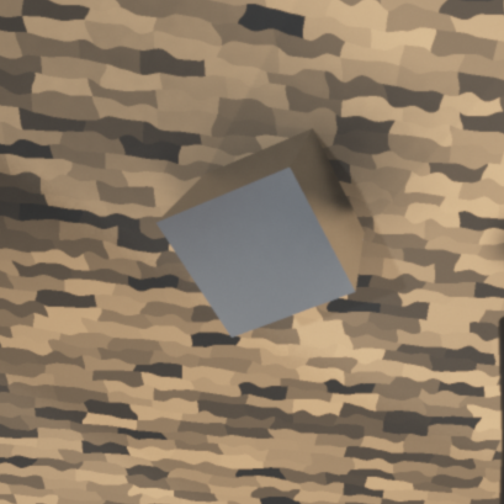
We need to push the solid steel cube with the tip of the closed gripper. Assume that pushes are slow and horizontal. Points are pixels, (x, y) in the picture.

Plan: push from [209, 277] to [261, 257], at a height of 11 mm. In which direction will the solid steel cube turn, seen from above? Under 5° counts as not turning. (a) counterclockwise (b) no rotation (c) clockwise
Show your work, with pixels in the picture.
In the picture, it goes mostly right.
The center of mass is at [274, 228]. Projected to the push's height, it's at [282, 212].
The push's line passes below the center of mass.
Pushing right, below the center of mass, turns it counterclockwise.
Answer: a
